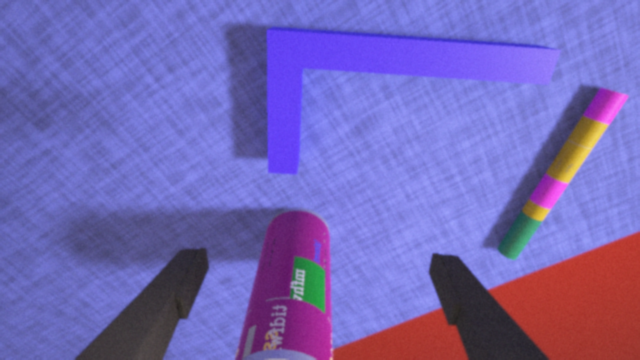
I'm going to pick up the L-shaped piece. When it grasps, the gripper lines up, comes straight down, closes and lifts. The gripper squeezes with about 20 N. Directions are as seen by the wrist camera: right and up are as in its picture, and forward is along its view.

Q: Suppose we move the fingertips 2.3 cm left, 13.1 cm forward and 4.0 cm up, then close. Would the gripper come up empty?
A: No.
